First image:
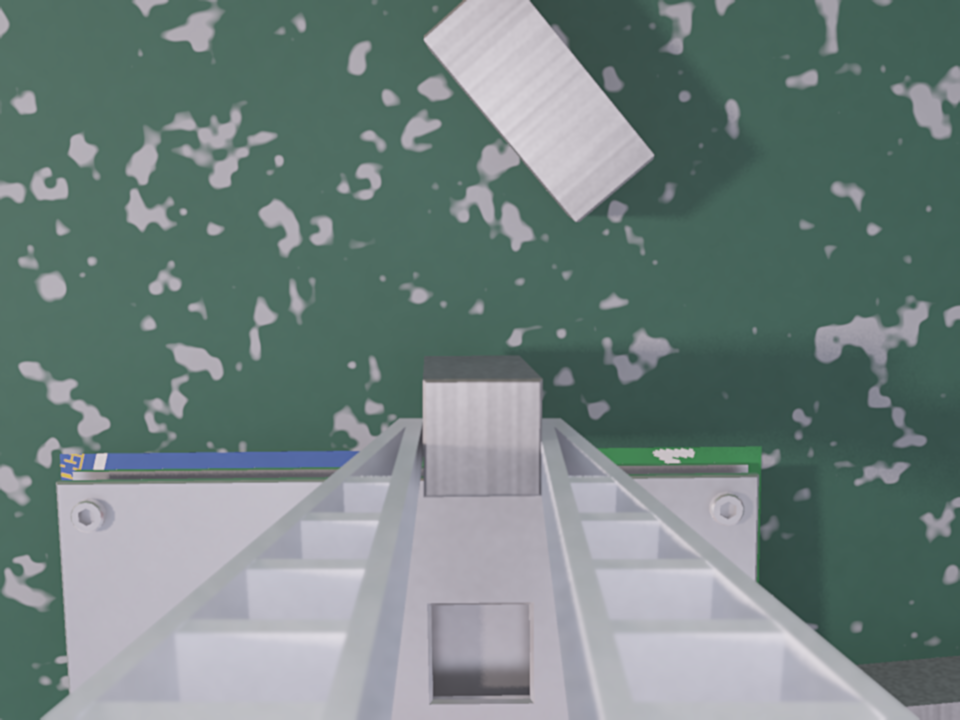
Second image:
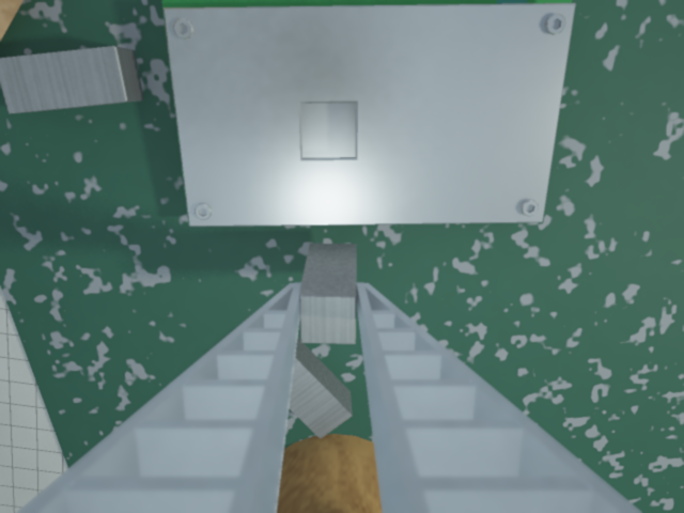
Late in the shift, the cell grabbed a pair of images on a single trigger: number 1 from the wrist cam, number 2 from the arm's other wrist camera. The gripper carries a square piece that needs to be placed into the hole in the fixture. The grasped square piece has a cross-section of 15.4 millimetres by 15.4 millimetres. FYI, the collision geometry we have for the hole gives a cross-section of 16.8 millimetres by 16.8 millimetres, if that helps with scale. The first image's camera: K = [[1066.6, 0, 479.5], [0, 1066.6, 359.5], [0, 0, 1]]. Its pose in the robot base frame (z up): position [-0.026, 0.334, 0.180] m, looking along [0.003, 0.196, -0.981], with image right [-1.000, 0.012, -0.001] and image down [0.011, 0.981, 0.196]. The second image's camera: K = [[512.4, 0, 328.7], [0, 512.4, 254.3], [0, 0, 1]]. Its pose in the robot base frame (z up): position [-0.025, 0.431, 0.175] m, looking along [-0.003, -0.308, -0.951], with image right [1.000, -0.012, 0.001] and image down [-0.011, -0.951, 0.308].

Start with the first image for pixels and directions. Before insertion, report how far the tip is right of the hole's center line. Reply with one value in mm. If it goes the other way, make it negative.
-2.2

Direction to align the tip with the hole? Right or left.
Right

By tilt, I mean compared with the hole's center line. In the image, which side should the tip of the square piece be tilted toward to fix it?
Right

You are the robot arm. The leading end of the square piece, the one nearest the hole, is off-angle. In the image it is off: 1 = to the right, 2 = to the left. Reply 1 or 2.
2

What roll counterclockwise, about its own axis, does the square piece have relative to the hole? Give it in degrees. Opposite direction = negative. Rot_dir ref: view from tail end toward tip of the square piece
-0.7

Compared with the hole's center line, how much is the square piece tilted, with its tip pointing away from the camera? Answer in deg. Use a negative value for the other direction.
2.2

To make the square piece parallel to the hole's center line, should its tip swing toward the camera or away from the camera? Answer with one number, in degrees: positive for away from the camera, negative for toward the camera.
-2.2

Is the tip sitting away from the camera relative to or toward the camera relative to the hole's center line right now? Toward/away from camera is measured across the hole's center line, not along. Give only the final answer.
Toward

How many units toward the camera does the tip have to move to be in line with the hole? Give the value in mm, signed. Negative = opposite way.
-43.6
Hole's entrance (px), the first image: (481, 653)
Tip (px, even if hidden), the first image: (471, 402)
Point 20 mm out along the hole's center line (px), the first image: (480, 706)
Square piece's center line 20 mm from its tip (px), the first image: (477, 420)
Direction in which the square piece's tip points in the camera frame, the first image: [-0.05, -0.09, 0.99]
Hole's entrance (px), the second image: (328, 131)
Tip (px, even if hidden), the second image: (333, 264)
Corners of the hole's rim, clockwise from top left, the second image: (300, 103), (355, 103), (355, 158), (302, 158)
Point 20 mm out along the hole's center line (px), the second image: (328, 142)
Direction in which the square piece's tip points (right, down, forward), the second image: [0.05, -0.41, 0.91]
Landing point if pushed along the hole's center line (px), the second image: (333, 261)
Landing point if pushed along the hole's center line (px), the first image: (472, 400)
